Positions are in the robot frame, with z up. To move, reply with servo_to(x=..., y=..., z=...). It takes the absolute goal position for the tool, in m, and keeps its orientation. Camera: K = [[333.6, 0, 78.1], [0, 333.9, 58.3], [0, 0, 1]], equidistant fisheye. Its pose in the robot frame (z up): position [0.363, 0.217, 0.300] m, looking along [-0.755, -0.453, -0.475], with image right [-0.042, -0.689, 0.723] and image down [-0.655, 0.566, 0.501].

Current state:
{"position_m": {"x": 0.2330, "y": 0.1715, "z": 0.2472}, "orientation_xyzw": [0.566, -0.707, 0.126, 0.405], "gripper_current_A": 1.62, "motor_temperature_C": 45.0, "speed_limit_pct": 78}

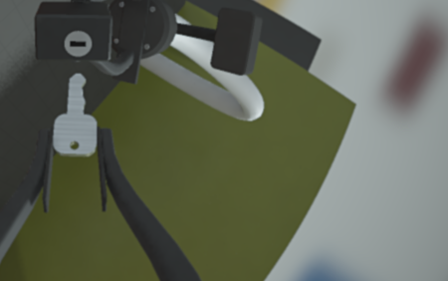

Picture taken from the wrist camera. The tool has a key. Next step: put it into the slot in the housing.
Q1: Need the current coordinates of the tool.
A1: {"x": 0.2330, "y": 0.1715, "z": 0.2472}
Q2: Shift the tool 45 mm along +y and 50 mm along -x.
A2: servo_to(x=0.1830, y=0.2165, z=0.2472)
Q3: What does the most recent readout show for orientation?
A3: [0.566, -0.707, 0.126, 0.405]
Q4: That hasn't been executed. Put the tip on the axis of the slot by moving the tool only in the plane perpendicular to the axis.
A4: servo_to(x=0.2419, y=0.1682, z=0.2445)
